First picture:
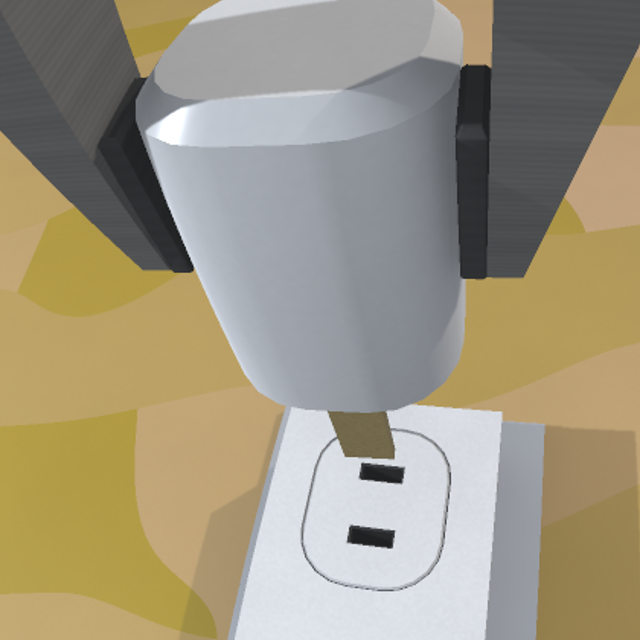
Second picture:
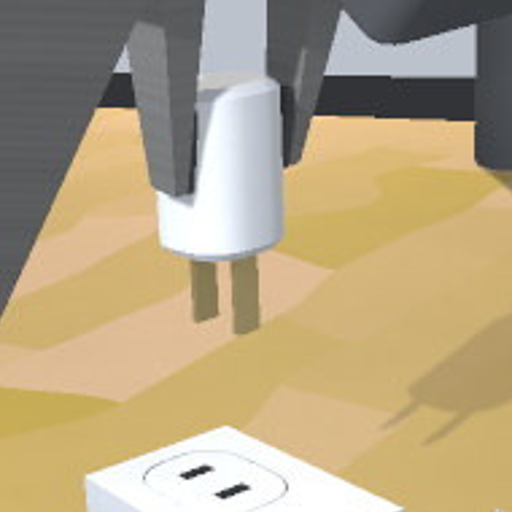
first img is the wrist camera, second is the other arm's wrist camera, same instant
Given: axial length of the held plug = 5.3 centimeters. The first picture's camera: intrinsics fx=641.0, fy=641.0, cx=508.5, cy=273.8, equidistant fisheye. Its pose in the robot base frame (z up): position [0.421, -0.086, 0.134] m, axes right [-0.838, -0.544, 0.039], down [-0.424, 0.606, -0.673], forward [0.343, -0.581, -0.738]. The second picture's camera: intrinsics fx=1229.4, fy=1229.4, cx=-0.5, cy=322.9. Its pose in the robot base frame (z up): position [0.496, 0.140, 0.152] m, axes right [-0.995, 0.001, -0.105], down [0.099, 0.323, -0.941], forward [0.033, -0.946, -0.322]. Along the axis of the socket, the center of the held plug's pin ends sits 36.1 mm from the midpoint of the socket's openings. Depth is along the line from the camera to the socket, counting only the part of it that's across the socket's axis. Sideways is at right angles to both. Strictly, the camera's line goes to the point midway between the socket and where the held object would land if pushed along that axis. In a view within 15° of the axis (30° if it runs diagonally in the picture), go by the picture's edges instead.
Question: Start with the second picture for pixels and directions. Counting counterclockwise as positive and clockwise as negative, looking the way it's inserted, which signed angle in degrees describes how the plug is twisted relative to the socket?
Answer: 4°

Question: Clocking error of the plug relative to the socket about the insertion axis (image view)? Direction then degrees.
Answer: CCW 4 deg

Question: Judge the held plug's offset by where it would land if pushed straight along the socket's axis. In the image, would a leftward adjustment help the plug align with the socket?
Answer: Yes

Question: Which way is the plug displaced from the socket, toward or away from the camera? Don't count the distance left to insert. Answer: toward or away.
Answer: away

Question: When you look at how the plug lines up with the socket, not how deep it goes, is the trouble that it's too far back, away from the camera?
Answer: Yes
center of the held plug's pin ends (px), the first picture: x=375, y=411
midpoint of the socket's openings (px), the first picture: x=376, y=504
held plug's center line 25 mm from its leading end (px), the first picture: x=345, y=285
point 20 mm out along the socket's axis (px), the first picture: x=358, y=456
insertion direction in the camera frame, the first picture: [-0.04, 0.67, 0.74]
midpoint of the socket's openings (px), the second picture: x=214, y=481
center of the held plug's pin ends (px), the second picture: x=226, y=325
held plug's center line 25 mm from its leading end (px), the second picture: x=220, y=214
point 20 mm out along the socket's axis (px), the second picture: x=209, y=399
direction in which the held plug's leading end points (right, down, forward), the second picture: [0.10, 0.94, 0.32]
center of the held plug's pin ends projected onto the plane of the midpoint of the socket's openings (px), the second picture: x=233, y=475
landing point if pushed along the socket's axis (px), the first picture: x=403, y=510

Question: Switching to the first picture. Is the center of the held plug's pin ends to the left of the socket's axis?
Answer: no

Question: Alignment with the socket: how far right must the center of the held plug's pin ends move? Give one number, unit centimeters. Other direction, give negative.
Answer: -0.43
